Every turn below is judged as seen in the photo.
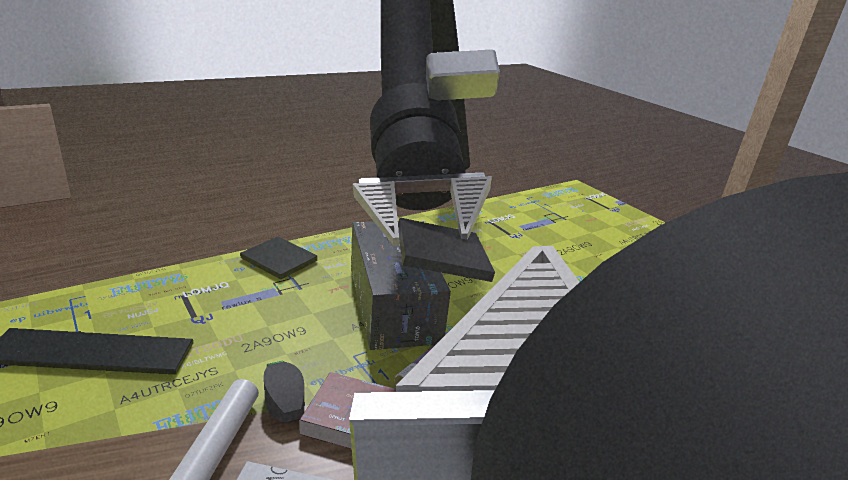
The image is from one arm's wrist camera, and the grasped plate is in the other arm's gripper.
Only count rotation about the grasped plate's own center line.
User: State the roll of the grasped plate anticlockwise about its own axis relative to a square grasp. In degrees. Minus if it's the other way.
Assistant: -16
